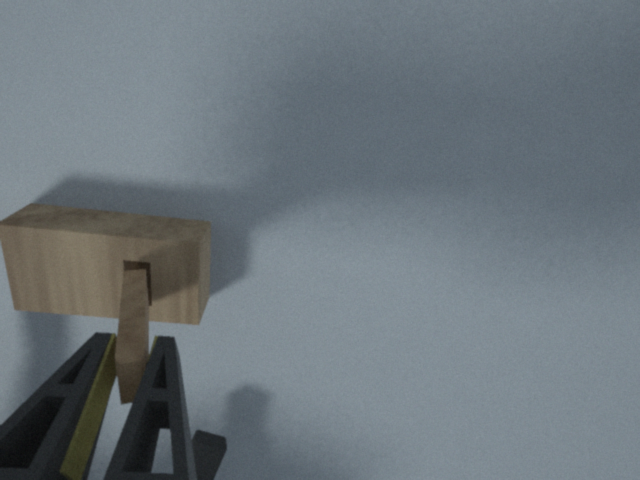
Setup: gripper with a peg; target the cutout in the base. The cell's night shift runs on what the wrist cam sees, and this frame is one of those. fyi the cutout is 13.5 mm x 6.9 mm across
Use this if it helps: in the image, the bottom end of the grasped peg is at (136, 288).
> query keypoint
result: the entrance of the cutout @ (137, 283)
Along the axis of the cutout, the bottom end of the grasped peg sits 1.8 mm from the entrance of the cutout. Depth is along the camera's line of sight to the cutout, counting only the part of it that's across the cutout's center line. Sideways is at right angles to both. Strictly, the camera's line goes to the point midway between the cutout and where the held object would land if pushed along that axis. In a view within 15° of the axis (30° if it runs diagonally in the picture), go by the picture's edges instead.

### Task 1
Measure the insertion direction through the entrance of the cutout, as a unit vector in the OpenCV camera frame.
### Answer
[-0.03, -0.42, 0.91]
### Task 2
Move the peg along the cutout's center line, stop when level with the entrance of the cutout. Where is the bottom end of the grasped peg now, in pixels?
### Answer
(138, 284)
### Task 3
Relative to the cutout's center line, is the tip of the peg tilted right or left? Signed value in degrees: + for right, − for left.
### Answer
-15
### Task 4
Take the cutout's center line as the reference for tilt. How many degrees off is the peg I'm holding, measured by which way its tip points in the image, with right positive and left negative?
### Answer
-15°
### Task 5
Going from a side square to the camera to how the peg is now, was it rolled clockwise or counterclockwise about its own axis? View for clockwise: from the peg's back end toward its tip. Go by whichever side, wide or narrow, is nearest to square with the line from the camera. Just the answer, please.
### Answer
counterclockwise
